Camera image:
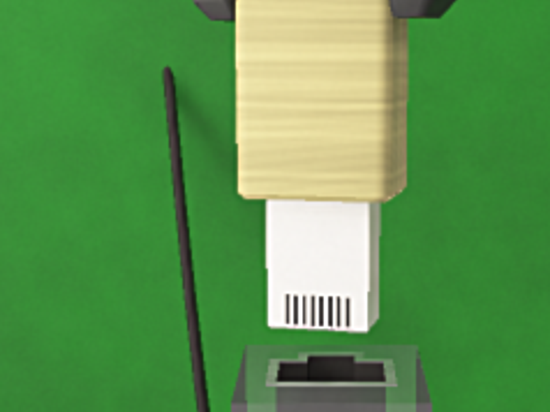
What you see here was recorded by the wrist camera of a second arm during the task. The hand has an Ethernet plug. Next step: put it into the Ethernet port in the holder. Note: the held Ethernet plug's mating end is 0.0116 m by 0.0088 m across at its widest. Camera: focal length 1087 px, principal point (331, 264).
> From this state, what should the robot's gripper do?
Swing the Ethernet plug's rear end 3° toward the viewer, pivoting on its tip. Roll it 13° anticlockwise, as seen from its rear end. Move the Ethernet plug 0.8 mm to the right and 4.7 mm toward the viewer. Then guide it straight in.

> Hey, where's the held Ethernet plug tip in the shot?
(324, 323)

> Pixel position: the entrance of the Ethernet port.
(331, 371)

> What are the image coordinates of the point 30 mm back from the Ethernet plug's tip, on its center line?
(324, 59)

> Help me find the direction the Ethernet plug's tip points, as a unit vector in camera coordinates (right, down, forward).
[0.00, 0.98, 0.18]

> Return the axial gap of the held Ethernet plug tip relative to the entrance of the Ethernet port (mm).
4.2 mm

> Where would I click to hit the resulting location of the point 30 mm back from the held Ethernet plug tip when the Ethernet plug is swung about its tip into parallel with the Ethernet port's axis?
(323, 60)

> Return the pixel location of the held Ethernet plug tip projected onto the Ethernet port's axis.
(331, 335)

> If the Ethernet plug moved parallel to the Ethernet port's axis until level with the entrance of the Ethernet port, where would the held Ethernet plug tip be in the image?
(324, 358)

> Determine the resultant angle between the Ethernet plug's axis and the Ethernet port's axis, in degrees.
3°
